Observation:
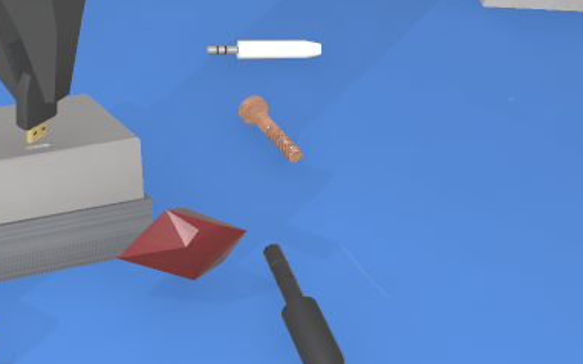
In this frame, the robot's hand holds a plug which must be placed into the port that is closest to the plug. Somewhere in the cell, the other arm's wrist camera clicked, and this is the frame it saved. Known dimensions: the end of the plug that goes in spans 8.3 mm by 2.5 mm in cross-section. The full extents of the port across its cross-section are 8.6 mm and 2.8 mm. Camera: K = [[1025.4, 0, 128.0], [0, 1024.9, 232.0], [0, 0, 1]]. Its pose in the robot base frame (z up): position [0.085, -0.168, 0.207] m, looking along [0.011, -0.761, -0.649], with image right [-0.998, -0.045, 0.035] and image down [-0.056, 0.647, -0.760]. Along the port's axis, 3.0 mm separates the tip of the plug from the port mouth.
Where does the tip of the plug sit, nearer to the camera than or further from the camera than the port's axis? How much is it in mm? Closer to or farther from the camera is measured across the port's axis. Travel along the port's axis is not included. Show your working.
Tip at (36, 137), port at (37, 146)
Gap along the axis ≈ 3.0 mm
Pushed straight in, it lands at (37, 146)
Its miss has a component of 0.0 px further from the camera
Scale that way ≈ 0.94 px/mm
Offset = 0.0 / 0.94 = 0.0 mm
Answer: 0.0 mm

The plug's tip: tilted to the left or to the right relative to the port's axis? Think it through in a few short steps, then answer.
Tip at (36, 137)
20 mm back along its center line: (36, 85)
If it were straight, that would be at (30, 78)
The difference has a component of 5.6 px to the right
At about 3.16 px/mm, that's 5.6 / 3.16 = 1.8 mm
Its tail end leans asin(1.8 / 20) = 5° that way, so its tip points to the left
Answer: left

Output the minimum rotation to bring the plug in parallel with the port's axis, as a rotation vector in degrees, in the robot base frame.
[17, 8, 0]

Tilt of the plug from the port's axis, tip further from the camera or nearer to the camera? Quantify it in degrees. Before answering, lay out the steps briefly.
If it were straight, the plug would be seen about 73° from end-on
It's seen about 54° from end-on
Its tail end leans 73 - 54 = 19° nearer to the camera, so its tip points further from the camera
Answer: further, 19 degrees

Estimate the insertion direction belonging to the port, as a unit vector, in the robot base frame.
[-0.11, 0.29, -0.95]

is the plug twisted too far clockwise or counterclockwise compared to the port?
counterclockwise

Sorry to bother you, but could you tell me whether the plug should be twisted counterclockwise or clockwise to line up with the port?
Clockwise

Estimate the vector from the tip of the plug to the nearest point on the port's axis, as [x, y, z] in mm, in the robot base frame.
[0.0, 0.0, 0.0]

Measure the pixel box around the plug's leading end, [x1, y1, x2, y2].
[26, 132, 46, 143]

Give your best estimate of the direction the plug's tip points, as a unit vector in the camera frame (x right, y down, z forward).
[-0.06, 0.76, 0.65]

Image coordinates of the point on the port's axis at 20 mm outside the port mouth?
(31, 87)

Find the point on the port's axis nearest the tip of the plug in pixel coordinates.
(36, 137)
